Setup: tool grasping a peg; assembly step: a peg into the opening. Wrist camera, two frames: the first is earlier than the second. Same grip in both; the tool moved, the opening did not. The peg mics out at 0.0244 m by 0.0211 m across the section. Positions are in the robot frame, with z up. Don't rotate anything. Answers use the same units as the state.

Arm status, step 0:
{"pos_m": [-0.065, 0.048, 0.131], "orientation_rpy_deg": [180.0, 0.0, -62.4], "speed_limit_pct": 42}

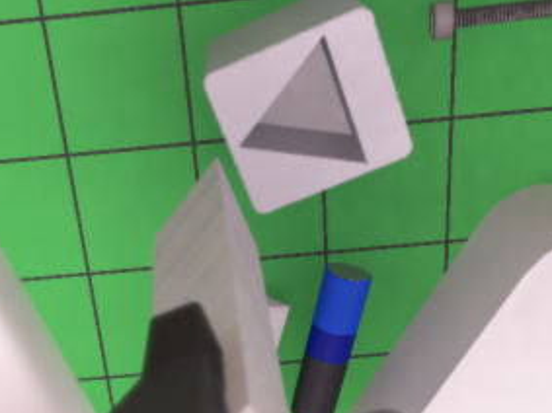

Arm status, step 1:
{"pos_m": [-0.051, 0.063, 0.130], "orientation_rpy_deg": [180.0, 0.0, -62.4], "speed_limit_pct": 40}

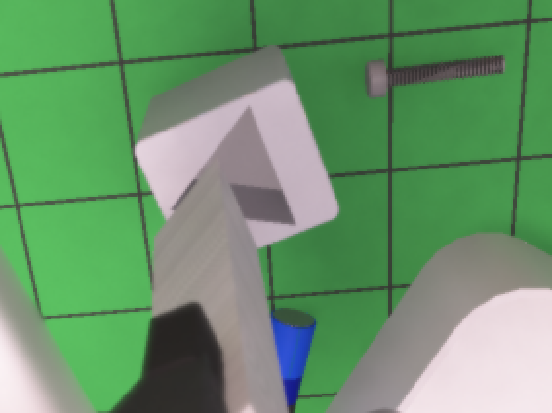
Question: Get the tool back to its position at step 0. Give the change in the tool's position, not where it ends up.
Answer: [-0.014, -0.015, 0.001]
